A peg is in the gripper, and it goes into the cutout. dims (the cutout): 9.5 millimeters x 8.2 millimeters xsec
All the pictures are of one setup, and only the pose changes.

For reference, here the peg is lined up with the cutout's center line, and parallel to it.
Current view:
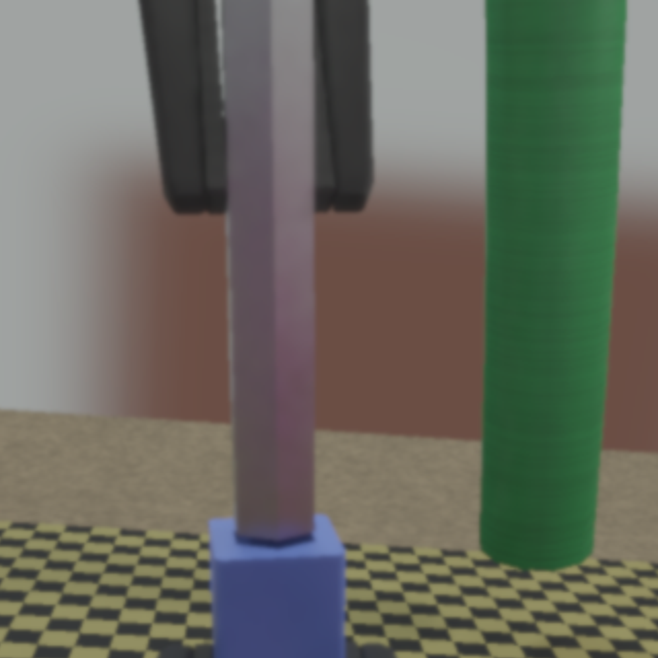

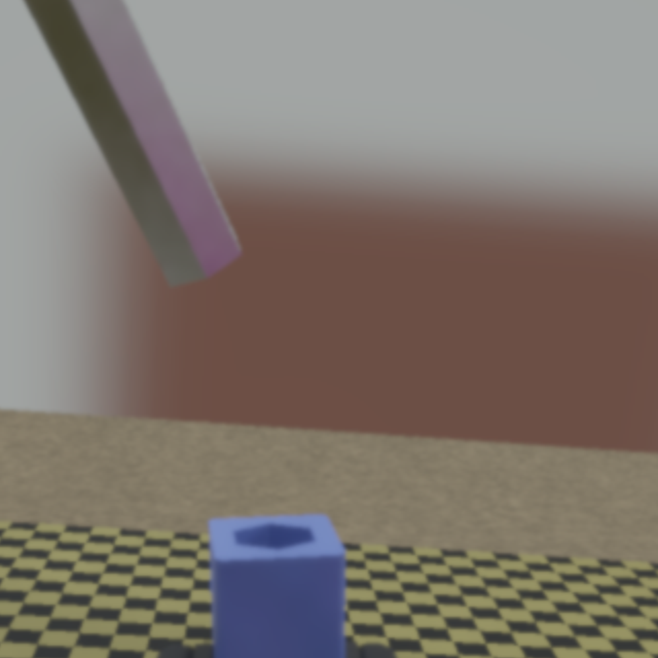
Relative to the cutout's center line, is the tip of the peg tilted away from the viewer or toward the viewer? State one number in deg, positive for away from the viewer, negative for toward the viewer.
+17
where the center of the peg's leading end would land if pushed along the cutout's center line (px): [212, 517]
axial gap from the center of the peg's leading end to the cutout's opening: 27.3 mm

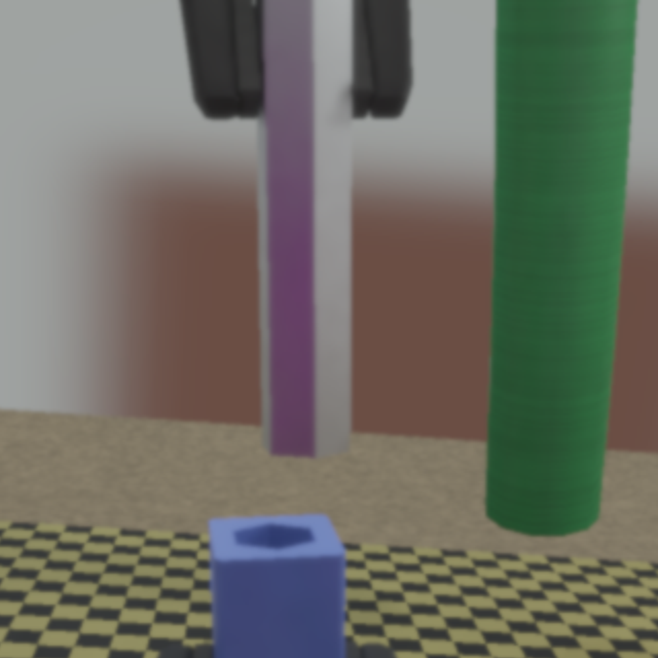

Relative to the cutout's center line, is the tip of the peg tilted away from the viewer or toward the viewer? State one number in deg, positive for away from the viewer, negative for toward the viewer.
0
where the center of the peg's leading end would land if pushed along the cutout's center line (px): [306, 538]
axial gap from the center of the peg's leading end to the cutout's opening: 9.5 mm

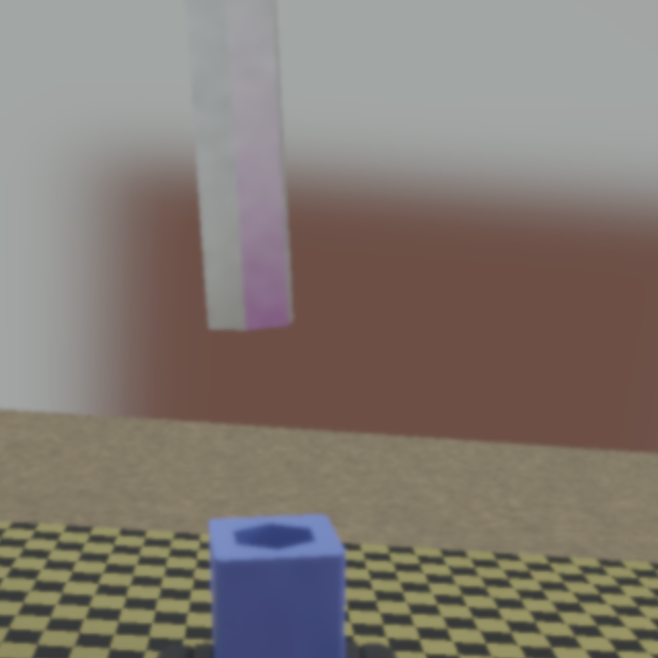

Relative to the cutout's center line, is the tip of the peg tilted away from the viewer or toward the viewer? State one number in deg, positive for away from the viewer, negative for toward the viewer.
+1
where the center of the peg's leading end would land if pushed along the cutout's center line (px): [255, 528]
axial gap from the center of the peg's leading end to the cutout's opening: 21.6 mm
